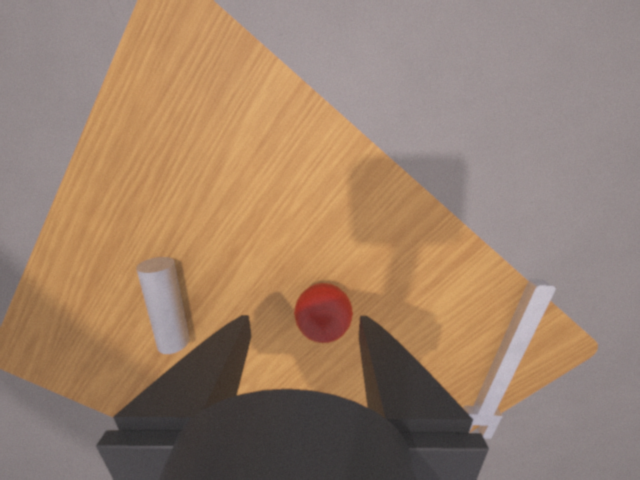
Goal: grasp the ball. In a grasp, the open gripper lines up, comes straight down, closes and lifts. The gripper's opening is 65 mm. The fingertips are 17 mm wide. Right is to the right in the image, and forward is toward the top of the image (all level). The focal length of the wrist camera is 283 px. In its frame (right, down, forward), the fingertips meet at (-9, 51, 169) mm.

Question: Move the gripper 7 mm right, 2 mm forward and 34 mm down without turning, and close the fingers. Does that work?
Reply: No

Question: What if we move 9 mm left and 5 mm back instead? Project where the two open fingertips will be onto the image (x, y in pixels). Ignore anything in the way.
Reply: (237, 332) and (344, 332)
